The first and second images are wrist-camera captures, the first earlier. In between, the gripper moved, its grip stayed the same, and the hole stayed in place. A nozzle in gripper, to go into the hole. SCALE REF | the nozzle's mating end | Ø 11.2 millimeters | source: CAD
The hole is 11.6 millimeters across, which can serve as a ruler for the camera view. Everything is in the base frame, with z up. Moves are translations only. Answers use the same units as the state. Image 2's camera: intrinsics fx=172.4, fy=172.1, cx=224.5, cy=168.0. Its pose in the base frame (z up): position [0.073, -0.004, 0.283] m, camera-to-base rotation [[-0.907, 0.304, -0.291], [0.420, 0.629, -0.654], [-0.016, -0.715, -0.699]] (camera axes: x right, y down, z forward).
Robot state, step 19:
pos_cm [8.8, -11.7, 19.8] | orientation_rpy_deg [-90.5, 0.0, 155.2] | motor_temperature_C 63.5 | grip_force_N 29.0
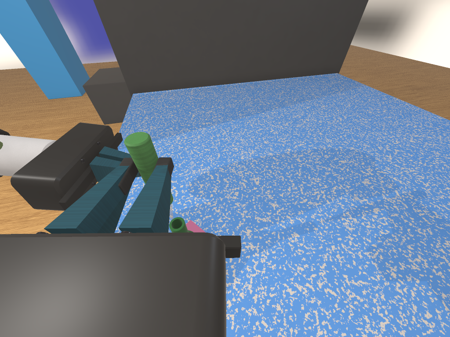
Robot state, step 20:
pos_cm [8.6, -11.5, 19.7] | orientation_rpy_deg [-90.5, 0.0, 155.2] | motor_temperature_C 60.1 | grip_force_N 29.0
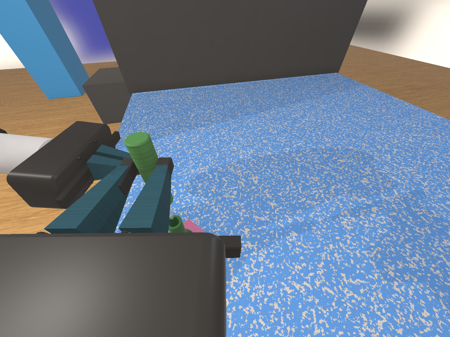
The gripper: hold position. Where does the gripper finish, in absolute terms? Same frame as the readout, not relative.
[8.6, -11.5, 19.7]
